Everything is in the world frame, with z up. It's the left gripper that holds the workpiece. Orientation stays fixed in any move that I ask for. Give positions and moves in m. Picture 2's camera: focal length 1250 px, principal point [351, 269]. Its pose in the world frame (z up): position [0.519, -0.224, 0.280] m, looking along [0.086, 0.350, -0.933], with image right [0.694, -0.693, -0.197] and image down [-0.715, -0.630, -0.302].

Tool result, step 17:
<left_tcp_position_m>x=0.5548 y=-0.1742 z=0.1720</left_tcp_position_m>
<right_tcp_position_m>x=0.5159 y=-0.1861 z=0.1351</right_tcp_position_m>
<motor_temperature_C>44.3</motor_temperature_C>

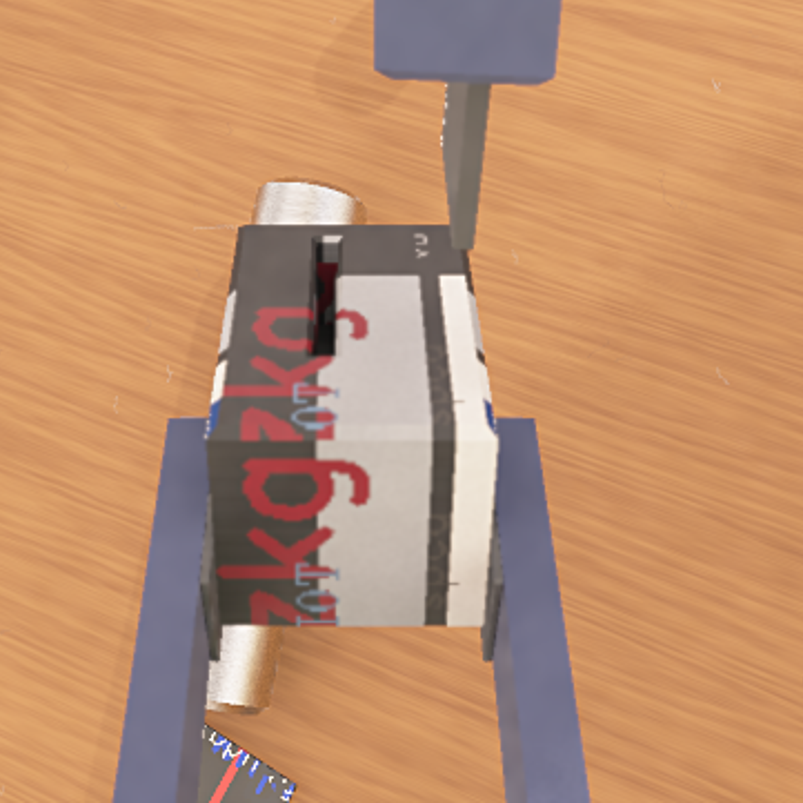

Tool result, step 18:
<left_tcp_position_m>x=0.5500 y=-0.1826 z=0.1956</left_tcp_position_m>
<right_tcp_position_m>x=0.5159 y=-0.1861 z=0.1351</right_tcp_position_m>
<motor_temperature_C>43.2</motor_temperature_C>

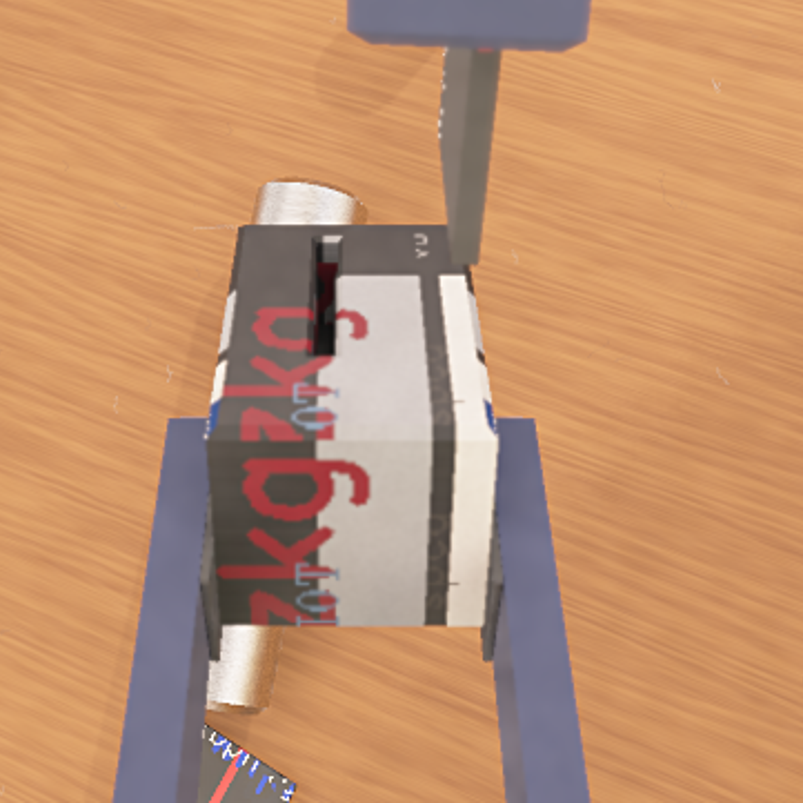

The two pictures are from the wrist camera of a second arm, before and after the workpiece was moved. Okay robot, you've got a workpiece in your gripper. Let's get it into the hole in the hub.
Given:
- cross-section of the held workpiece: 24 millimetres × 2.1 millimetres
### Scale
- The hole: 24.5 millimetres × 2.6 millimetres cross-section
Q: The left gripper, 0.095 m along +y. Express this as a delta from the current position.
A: x=0.0000 y=0.0950 z=0.0000
